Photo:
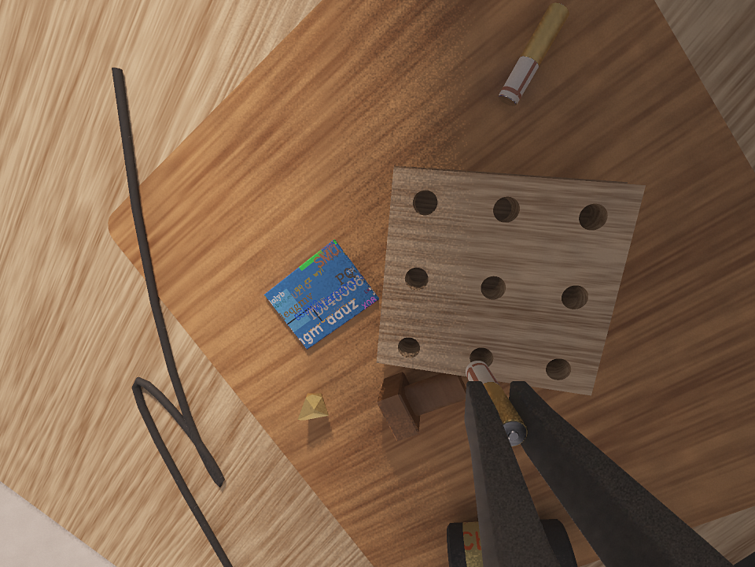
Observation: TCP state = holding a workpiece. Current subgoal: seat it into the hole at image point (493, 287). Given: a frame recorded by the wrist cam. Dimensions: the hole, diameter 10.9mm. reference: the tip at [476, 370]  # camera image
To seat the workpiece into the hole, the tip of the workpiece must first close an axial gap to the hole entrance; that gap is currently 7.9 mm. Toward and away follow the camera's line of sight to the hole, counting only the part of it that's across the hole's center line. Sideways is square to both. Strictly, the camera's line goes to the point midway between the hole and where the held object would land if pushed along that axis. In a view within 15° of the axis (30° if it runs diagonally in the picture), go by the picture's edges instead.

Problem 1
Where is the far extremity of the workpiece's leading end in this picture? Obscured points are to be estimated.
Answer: [480, 379]

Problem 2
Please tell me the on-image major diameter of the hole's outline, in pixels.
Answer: 25 px

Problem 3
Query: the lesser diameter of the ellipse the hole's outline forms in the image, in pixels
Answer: 23 px

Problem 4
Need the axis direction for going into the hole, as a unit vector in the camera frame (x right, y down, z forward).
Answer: [0.17, -0.23, 0.96]

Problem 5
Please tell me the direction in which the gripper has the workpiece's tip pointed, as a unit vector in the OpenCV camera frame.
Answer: [0.01, -0.24, 0.97]

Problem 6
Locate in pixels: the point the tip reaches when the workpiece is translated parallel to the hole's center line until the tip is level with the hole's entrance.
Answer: [474, 363]

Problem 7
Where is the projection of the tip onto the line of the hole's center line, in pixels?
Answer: [496, 292]

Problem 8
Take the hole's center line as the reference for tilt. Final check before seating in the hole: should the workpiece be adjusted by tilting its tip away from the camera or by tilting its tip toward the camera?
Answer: It should be adjusted by tilting its tip 4° away from the camera.

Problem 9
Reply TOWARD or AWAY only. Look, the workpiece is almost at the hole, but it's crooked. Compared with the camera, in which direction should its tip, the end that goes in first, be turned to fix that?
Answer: AWAY

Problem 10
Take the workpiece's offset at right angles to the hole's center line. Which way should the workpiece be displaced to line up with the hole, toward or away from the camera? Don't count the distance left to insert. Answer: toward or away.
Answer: toward

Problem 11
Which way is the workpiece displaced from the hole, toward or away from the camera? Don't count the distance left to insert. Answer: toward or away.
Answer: away

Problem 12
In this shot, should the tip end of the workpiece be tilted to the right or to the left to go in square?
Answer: It should be tilted to the right.

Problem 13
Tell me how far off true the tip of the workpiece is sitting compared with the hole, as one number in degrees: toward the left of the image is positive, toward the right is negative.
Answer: 8°

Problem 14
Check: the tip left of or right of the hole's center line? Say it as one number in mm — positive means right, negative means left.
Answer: -20

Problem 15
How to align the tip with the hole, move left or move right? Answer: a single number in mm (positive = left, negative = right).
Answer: -20

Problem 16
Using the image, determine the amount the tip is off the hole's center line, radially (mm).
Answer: 38 mm
